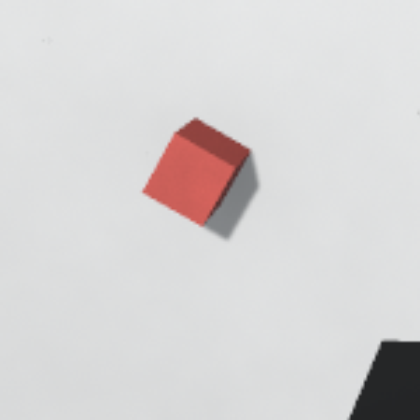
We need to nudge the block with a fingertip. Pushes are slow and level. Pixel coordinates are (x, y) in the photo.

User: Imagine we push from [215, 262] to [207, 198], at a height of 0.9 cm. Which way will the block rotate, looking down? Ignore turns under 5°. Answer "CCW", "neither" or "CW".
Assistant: CCW
